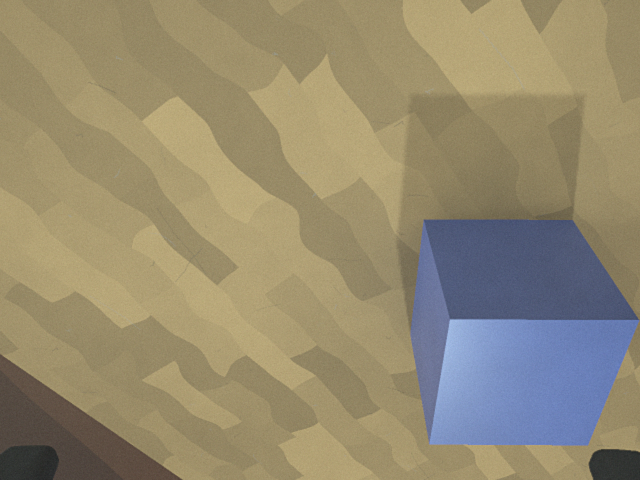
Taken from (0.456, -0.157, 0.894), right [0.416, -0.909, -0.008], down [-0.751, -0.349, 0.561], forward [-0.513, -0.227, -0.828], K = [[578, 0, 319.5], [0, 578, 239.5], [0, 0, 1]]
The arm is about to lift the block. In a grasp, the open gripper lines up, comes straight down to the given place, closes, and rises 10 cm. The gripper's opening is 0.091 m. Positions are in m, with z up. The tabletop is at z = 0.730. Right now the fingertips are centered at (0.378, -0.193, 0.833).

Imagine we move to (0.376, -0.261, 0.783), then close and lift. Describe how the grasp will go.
The fingers miss it, and close on air.

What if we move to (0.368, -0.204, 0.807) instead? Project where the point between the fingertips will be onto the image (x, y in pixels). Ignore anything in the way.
(350, 393)

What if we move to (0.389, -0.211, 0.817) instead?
(432, 375)

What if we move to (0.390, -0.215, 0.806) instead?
(443, 337)
